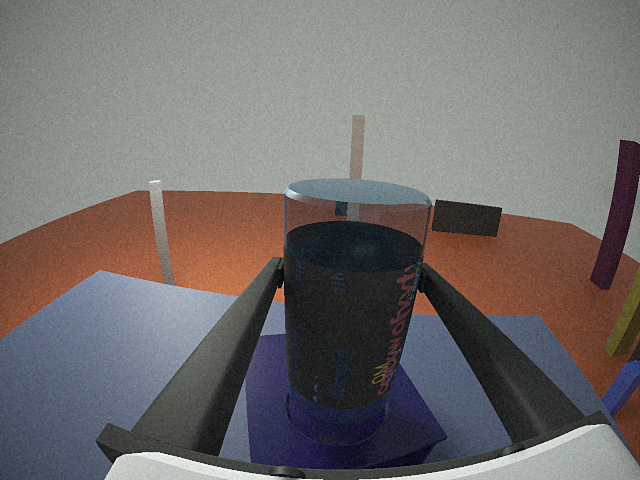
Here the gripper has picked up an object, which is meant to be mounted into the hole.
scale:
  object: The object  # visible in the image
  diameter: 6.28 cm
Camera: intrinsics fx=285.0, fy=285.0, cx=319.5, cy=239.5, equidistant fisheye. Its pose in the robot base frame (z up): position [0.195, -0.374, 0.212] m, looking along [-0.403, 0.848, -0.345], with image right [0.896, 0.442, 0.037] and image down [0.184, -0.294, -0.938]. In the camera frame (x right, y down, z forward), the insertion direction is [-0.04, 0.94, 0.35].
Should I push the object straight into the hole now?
Yes. It's lined up and straight, so guide it straight in.
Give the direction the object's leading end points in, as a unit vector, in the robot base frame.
[0.00, 0.00, -1.00]
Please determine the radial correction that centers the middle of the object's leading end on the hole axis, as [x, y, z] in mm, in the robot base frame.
[0.4, 0.1, 0.0]
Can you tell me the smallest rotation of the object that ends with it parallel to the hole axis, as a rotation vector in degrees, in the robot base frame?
[0, 0, 0]
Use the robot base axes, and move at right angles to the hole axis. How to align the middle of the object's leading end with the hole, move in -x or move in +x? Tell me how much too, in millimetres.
+x, 0.4 mm
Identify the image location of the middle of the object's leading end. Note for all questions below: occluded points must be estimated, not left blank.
(339, 385)
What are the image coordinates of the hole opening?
(337, 403)
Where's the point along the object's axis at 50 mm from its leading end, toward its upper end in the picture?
(346, 322)
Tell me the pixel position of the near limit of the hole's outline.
(332, 443)
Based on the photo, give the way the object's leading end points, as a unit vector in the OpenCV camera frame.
[-0.04, 0.94, 0.34]
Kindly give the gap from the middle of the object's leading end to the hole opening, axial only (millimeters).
18.5 mm
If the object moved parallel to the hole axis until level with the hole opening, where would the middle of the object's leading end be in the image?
(336, 403)
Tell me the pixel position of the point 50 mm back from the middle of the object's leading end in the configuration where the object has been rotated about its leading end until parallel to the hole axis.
(346, 322)
